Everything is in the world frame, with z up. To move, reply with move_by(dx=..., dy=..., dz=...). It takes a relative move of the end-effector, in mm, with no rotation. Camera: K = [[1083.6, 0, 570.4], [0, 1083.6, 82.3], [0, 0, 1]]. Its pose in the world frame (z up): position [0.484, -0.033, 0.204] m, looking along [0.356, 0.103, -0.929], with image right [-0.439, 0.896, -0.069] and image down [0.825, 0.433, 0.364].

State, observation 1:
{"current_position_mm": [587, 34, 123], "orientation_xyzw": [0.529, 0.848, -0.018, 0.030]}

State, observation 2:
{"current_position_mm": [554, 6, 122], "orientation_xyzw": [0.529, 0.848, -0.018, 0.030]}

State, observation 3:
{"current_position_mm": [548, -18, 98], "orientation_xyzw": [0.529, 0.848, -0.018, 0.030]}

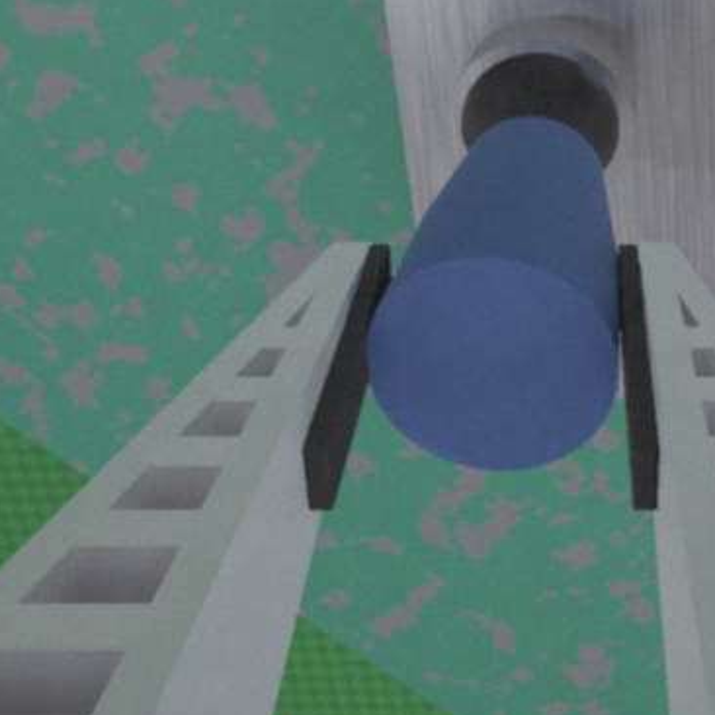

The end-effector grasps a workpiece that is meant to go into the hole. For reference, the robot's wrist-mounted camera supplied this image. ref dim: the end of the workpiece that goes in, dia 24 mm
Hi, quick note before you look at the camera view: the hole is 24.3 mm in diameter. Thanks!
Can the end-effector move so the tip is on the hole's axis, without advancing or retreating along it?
move_by(dx=1, dy=-1, dz=0)
